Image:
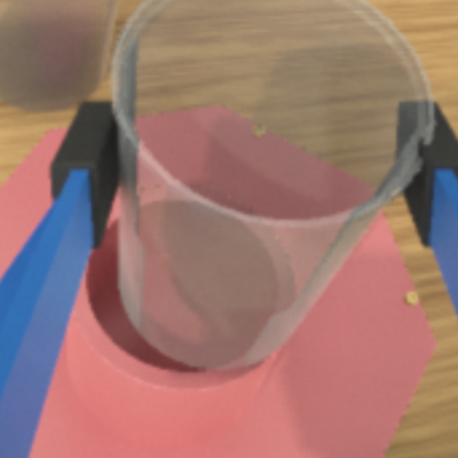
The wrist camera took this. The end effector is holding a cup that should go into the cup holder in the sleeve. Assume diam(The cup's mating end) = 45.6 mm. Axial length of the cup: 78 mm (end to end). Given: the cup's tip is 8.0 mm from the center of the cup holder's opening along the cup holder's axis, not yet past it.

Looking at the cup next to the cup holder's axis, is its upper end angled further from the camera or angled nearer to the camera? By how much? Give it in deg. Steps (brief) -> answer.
If it were straight, the cup would be seen about 28° from end-on
It's seen about 28° from end-on
Its upper end leans 28 - 28 = 0°
Final answer: 0°
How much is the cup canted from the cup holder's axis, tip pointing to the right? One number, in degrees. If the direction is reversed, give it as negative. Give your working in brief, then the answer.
Tip at (213, 282)
50 mm back along its center line: (249, 170)
If it were straight, that would be at (247, 170)
The difference has a component of 2.0 px to the right
At about 5.05 px/mm, that's 2.0 / 5.05 = 0.4 mm
Its upper end leans asin(0.4 / 50) = 0° that way
Final answer: 0
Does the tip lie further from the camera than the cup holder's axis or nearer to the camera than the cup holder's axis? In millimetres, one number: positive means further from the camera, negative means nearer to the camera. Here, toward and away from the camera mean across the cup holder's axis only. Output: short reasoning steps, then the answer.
Tip at (213, 282), cup holder at (183, 281)
Gap along the axis ≈ 8.0 mm
Pushed straight in, it lands at (209, 296)
Its miss has a component of 7.1 px nearer to the camera
Scale that way ≈ 3.57 px/mm
Offset = 7.1 / 3.57 = 2.0 mm
Final answer: -2.0
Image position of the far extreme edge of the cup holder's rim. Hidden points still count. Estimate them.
(205, 202)
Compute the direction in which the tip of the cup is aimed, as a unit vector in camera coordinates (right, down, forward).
[-0.17, 0.59, 0.79]
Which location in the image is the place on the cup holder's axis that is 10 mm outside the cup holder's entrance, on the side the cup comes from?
(187, 263)
